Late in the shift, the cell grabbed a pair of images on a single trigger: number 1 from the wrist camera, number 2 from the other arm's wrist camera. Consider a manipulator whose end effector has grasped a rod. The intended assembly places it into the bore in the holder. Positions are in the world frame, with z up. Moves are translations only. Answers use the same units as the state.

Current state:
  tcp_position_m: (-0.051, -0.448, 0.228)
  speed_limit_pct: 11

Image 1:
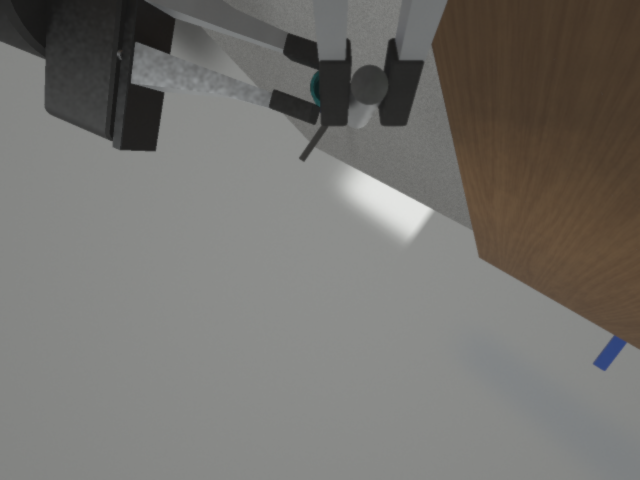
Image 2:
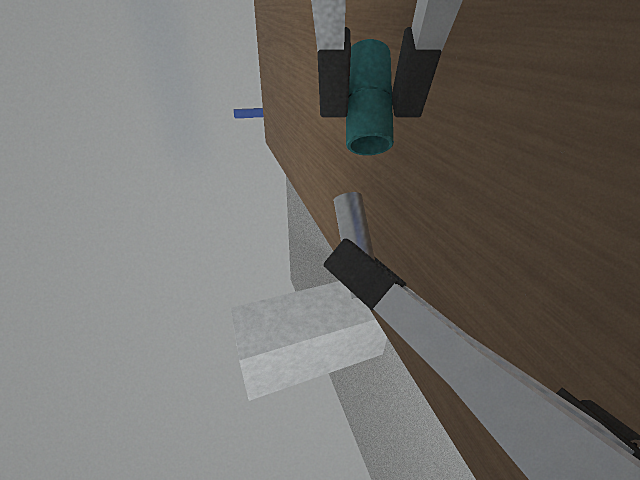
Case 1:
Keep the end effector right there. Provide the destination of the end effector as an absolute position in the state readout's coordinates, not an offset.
(-0.051, -0.448, 0.228)
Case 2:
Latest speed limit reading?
11%
